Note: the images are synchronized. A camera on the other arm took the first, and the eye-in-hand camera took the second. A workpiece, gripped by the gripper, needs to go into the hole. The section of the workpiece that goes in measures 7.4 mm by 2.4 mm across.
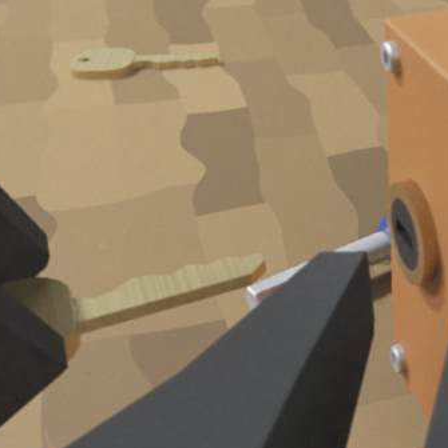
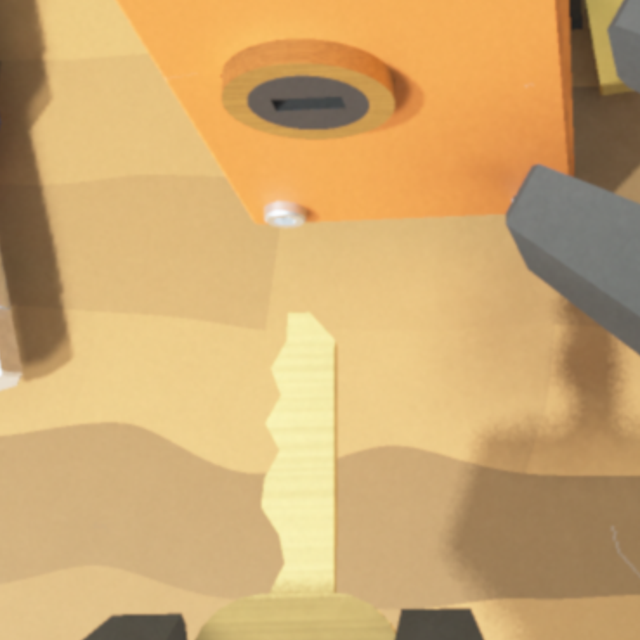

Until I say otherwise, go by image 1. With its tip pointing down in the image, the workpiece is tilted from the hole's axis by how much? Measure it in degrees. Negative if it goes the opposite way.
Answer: -2

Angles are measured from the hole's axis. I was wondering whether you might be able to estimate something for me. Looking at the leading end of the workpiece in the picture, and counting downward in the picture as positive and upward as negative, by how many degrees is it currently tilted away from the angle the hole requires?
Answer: -2°

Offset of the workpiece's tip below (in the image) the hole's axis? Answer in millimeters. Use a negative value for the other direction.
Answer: -1

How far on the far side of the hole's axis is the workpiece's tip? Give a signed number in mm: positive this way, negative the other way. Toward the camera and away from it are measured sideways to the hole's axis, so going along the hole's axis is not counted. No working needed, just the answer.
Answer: -1

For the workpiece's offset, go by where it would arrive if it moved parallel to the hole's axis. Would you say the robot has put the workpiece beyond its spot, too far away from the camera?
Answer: No

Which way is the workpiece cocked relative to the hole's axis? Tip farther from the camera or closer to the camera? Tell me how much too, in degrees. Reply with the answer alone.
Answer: Closer, 1°

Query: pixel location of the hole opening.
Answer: [404, 234]

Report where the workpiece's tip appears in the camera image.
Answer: [263, 262]

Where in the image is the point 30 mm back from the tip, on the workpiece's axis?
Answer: [69, 315]

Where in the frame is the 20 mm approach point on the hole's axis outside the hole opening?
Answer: [294, 261]

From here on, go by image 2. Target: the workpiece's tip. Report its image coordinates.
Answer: [300, 316]

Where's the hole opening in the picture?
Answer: [308, 103]

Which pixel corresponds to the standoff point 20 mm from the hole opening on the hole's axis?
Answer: [304, 274]

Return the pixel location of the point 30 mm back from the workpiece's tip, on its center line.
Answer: [298, 604]

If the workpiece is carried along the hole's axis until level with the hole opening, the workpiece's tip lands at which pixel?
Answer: [305, 98]

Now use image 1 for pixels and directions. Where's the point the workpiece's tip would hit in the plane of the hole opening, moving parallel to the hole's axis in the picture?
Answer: [404, 228]
